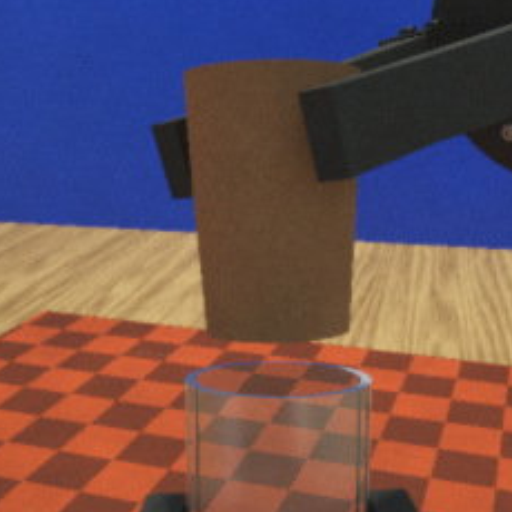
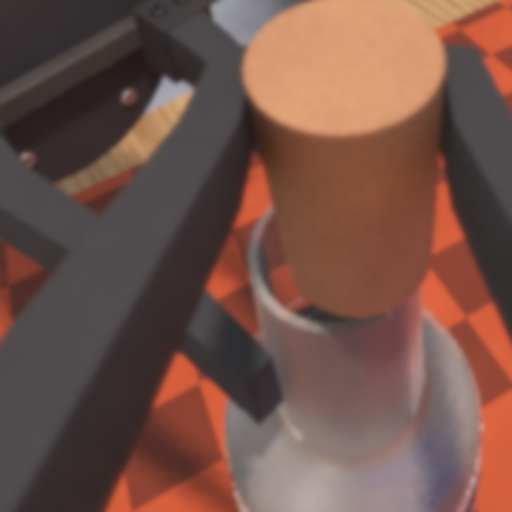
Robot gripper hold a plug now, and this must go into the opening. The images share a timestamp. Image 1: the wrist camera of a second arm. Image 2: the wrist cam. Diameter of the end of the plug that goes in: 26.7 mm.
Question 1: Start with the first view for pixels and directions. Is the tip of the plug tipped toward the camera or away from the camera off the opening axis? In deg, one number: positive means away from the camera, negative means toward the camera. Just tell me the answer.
2
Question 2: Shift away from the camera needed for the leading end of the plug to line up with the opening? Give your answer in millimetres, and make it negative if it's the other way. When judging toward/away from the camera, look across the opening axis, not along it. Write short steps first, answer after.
The first view: tip at (278, 330), opening at (278, 377)
The second view: tip at (359, 248), opening at (333, 247)
Let g be the gap along the axis, d the offset away from the first view's camera, and s the offset to the right in the first view
s ≈ -0.1 mm
In the first view it looks 8.0 mm out along the axis: 0.98 g + 0.2 d = 8.0
In the second view it looks -0.6 mm out along the axis: 0.56 g - 0.66 d - 0.5 s = -0.6
Solving: g = 6.8 mm, d = 6.7 mm
So: -6.7
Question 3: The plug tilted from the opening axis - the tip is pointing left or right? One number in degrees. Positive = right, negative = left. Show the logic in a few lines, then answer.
Tip at (278, 330)
30 mm back along its center line: (273, 148)
If it were straight, that would be at (278, 148)
The difference has a component of 5.0 px left
At about 6.13 px/mm, that's 5.0 / 6.13 = 0.8 mm
Its tail end leans asin(0.8 / 30) = 2° that way, so its tip points right
So: 2
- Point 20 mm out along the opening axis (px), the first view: (278, 253)
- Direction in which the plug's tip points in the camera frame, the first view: [0.02, 0.98, 0.18]
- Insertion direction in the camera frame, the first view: [-0.01, 0.99, 0.15]
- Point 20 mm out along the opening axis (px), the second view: (325, 172)
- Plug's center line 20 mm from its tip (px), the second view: (352, 164)
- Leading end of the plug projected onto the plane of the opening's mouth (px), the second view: (361, 272)
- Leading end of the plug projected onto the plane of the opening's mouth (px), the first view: (278, 369)
